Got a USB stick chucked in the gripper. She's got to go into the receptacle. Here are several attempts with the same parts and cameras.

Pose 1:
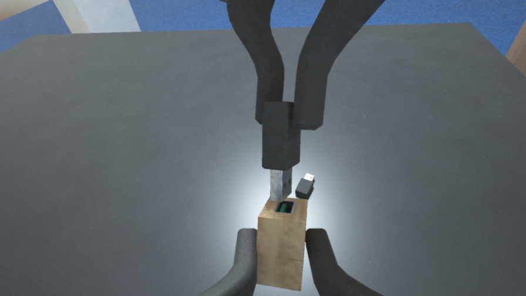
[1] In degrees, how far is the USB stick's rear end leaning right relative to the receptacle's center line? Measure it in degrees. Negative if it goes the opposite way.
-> -2
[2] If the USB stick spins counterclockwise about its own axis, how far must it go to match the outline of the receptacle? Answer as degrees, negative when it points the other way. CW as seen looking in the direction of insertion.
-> 12
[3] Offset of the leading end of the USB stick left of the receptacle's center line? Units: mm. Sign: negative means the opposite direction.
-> 2
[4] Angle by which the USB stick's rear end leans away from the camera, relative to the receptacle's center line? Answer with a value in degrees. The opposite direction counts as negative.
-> 0
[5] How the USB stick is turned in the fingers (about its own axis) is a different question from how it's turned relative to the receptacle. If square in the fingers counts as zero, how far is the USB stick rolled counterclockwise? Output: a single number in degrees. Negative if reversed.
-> 31
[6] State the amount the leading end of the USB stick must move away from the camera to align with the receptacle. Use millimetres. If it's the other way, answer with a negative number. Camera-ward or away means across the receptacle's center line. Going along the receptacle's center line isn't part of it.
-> -4
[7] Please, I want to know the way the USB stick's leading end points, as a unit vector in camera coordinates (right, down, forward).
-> [-0.01, 0.99, 0.13]

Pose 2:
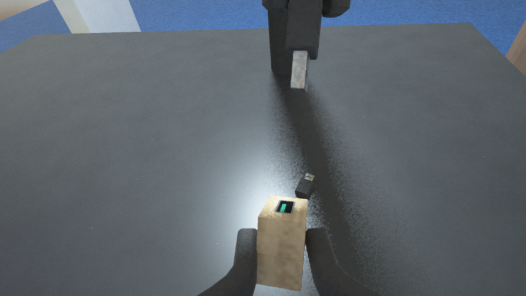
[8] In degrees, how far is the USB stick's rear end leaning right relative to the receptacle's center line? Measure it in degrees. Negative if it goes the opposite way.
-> 2
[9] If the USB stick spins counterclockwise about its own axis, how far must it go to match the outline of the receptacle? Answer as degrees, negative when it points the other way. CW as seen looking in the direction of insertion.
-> 3
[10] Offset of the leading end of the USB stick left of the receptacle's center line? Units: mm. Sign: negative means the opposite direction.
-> -2
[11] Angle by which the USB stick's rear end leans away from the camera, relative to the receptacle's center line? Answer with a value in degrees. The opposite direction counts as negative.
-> 1
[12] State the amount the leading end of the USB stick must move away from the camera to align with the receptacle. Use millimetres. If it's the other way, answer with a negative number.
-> -2
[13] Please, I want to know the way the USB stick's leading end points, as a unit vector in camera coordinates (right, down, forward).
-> [-0.08, 0.99, 0.12]

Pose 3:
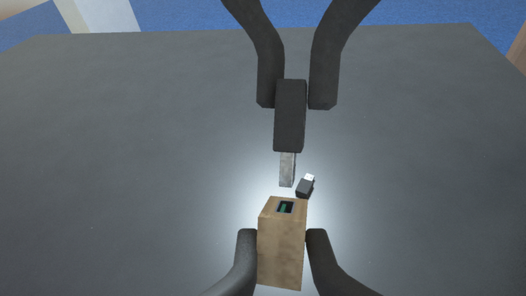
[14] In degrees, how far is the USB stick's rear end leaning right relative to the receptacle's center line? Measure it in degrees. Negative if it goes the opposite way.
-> 0
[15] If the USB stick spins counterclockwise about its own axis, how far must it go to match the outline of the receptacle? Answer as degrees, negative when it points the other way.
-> 0
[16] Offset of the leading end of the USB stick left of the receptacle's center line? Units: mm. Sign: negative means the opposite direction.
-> 0
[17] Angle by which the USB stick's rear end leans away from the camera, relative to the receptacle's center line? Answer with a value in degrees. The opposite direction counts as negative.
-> 0
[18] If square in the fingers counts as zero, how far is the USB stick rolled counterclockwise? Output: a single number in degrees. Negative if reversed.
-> 28
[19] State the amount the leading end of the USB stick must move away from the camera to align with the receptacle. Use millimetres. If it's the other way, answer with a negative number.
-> 0
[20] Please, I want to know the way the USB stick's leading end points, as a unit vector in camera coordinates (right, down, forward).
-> [-0.05, 0.99, 0.13]

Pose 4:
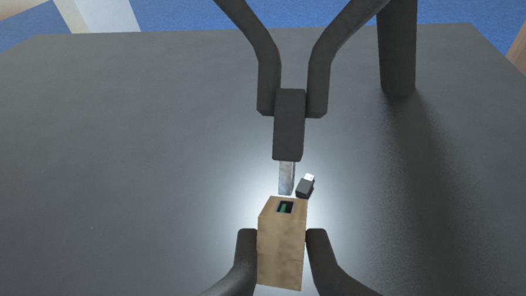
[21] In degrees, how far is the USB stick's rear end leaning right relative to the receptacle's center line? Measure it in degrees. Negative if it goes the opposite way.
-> 0
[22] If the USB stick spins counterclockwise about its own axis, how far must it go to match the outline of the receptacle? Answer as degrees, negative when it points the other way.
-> 0
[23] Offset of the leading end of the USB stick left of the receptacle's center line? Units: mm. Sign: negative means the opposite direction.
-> 0
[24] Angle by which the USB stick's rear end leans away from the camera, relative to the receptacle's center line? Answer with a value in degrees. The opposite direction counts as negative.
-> 0
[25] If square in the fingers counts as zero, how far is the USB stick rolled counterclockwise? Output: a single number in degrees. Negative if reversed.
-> 0
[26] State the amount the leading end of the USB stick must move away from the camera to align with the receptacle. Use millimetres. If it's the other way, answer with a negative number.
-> 0
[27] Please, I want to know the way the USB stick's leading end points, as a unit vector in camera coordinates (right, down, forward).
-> [-0.05, 0.99, 0.13]

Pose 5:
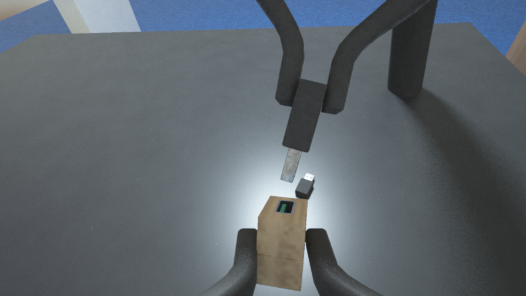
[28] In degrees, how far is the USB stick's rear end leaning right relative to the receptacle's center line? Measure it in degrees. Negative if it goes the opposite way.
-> 12
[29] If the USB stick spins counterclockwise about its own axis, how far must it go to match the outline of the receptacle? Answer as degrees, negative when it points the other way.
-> 0
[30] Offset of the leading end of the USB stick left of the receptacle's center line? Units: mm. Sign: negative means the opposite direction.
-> 0
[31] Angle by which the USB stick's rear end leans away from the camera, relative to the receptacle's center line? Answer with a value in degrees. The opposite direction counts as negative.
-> 0
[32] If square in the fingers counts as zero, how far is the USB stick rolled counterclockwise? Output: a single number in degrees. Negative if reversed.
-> 0
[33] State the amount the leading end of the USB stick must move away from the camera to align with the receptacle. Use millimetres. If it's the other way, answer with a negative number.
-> -5
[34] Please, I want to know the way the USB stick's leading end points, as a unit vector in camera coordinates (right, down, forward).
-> [-0.25, 0.96, 0.15]

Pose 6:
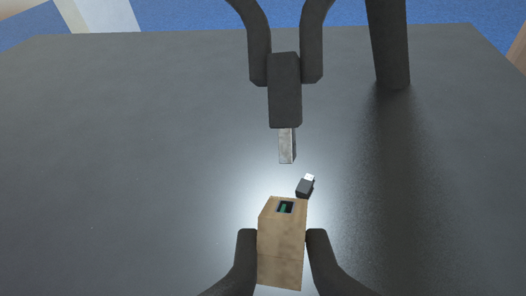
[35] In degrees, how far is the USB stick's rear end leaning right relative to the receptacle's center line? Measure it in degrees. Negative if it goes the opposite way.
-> -5
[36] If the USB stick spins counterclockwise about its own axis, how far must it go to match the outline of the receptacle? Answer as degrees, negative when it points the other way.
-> 2
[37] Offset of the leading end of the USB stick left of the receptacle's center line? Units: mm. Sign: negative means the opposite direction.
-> 0
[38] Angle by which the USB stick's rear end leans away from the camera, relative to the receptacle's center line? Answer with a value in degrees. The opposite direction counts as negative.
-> -2
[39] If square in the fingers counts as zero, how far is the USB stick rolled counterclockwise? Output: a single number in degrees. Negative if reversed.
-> -3
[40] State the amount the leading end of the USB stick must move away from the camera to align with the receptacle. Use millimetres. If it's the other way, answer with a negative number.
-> 0
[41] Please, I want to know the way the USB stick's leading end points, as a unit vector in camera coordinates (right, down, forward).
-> [0.05, 0.99, 0.16]

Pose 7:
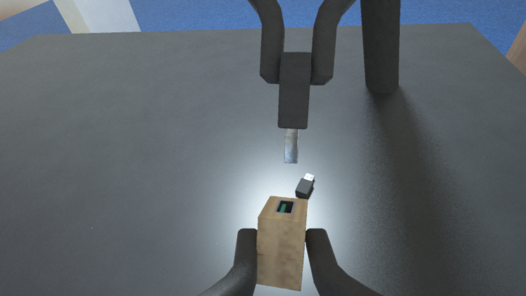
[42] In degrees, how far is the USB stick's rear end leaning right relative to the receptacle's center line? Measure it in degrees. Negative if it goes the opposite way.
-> -1
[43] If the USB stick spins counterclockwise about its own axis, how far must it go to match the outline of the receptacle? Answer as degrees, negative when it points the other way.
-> -3
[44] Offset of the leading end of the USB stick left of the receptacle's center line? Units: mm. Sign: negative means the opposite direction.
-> -1
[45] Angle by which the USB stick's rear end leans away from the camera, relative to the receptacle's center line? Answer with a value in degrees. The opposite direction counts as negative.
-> -6
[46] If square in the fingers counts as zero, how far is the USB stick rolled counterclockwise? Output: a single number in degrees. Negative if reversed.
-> 0
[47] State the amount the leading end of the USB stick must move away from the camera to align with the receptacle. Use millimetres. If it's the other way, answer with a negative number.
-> -1
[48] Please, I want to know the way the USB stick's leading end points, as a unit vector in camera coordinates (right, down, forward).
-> [-0.02, 0.97, 0.23]

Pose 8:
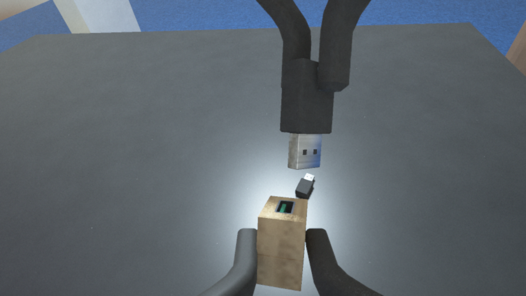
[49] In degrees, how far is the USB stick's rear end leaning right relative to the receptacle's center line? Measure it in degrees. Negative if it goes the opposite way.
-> 0
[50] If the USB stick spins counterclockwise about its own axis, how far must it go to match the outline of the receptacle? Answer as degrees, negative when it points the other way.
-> 40
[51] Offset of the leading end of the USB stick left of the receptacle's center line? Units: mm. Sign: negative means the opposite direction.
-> -6
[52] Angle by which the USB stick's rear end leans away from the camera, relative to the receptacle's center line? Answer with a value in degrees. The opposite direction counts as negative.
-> 2
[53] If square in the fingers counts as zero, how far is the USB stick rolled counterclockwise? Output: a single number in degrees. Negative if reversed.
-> 0
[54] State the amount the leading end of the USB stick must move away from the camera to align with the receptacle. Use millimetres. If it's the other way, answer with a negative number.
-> 1
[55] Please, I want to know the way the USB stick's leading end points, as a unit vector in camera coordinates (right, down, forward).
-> [-0.04, 0.99, 0.09]
